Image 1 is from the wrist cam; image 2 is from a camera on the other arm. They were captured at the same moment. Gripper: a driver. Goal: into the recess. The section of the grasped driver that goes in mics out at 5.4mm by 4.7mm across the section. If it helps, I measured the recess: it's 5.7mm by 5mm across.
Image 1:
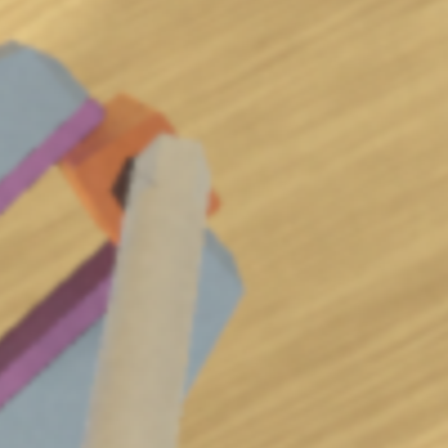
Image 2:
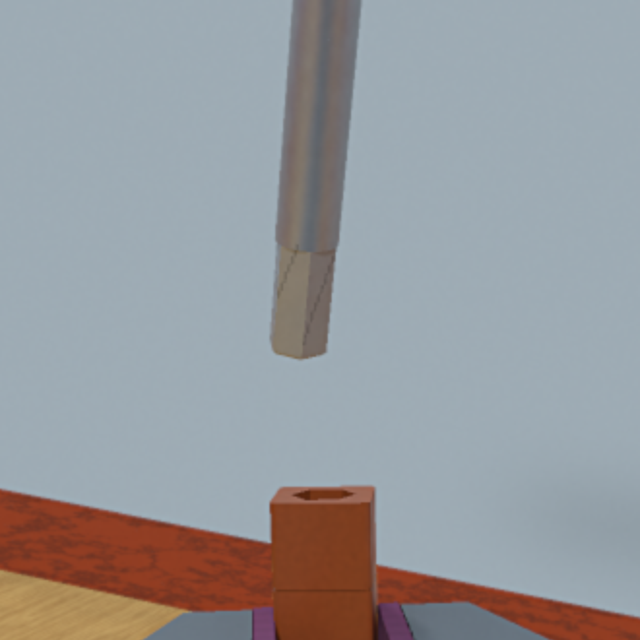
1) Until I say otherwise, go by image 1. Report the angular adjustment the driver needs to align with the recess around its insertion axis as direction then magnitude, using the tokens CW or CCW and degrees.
CCW 16

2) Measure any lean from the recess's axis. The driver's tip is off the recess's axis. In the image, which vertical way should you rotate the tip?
Down

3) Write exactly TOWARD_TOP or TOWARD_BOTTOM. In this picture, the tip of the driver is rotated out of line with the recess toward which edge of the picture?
TOWARD_TOP

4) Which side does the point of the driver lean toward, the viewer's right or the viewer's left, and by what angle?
The viewer's right, 10°

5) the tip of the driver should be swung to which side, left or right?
left

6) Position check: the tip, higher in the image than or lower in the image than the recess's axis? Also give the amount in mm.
2.7 mm higher

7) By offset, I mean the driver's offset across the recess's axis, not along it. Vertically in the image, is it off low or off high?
High
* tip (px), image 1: (173, 166)
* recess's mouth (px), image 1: (148, 188)
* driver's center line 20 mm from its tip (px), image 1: (155, 282)
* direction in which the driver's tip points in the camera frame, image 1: [0.16, -0.50, 0.85]
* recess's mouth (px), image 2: (323, 494)
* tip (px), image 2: (297, 349)
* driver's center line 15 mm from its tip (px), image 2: (311, 183)
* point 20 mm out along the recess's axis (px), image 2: (316, 265)
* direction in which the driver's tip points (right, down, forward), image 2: [-0.08, 0.89, 0.45]
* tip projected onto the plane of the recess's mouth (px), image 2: (301, 491)
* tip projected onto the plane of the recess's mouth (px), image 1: (151, 151)

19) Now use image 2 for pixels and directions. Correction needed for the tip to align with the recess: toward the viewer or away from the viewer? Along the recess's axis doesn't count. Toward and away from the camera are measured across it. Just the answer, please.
toward

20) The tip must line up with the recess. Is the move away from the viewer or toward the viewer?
toward
